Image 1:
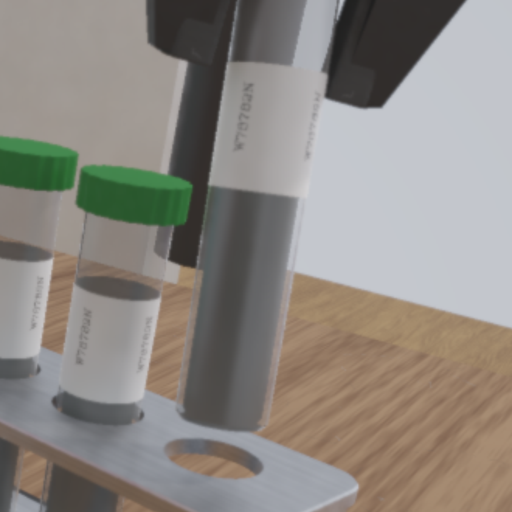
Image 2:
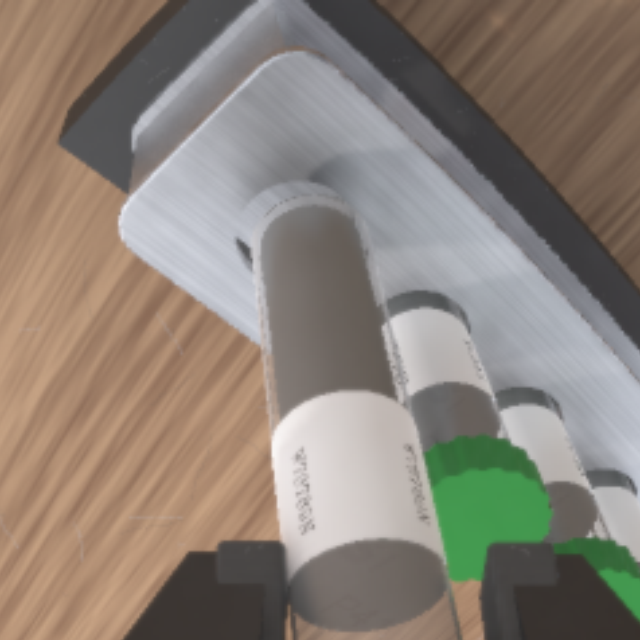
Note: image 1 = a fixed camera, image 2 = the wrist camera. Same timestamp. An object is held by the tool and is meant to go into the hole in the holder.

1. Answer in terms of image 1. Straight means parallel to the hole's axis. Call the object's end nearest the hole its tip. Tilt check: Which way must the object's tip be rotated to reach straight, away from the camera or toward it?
The tip must be rotated 8° away from the camera.
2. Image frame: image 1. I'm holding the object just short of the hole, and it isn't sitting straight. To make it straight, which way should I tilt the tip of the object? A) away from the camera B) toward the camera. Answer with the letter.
A
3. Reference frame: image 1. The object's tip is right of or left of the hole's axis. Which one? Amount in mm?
0.1 mm left
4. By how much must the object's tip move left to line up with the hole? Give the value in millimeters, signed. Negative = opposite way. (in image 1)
-0.1
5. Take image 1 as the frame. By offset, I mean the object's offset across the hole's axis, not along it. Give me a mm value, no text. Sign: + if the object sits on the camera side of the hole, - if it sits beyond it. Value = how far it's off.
3.9
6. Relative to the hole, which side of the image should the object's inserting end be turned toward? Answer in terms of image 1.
Left
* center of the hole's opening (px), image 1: (213, 457)
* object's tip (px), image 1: (220, 421)
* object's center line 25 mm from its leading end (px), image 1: (243, 280)
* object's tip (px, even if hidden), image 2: (309, 238)
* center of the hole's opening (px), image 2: (296, 235)
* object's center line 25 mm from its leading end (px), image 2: (329, 354)
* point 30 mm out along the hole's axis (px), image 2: (317, 341)
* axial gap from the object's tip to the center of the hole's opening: 8.5 mm
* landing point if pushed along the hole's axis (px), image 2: (303, 213)
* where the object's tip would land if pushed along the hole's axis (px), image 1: (211, 465)
